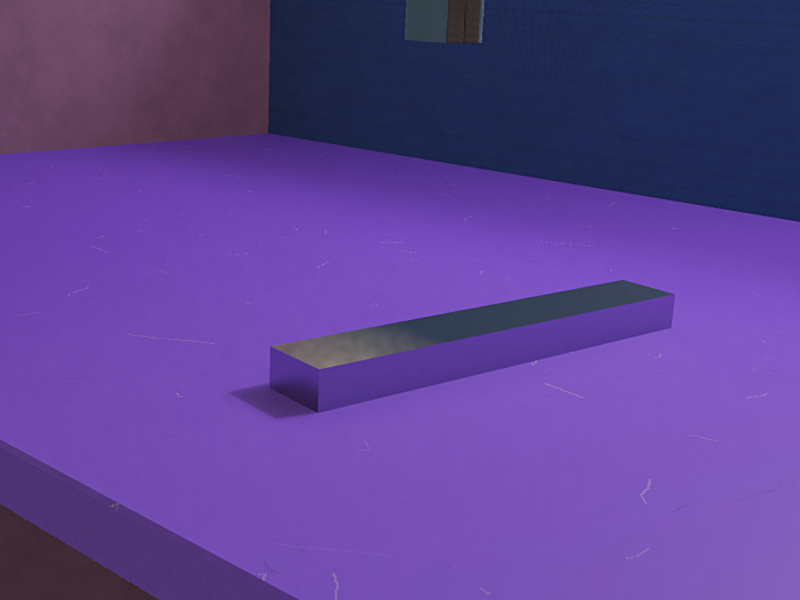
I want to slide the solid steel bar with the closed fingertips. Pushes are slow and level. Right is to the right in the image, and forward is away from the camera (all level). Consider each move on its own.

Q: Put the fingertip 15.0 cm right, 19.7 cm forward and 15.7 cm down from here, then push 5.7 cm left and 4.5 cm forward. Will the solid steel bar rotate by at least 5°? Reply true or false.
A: true

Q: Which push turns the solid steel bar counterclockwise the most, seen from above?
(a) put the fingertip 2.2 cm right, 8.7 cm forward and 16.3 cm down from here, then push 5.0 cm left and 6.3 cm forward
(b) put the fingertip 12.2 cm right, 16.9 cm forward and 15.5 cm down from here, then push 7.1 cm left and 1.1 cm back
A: (b)

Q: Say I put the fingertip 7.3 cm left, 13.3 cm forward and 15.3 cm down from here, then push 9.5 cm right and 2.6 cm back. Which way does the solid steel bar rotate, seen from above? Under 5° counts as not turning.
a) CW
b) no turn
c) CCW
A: c

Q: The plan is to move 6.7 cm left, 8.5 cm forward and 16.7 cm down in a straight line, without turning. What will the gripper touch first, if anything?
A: The solid steel bar

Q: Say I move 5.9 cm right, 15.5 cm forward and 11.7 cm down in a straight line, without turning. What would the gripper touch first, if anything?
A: Nothing

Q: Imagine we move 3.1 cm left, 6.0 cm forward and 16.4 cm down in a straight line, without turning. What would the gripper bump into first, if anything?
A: The solid steel bar

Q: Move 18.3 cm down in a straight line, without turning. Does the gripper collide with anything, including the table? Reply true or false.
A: true
